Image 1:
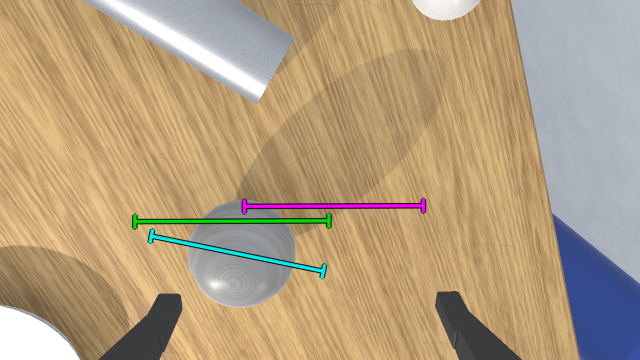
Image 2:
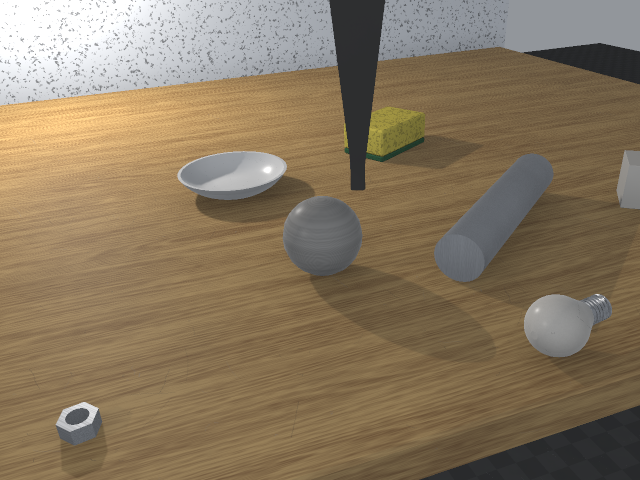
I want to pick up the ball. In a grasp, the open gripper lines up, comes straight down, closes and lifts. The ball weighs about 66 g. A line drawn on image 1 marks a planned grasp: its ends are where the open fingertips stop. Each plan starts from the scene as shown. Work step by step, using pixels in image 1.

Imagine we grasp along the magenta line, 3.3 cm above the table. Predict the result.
Open fingertips: (244, 206) and (423, 205)
Way in: a finger hits the ball at (239, 221).
Answer: A finger hits the ball on the way in.

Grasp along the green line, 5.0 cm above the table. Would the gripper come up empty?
Open fingertips: (134, 221) and (328, 220)
Way in: clear.
Between the pads: nothing. They close 0.5 cm to the side of it.
Answer: Yes
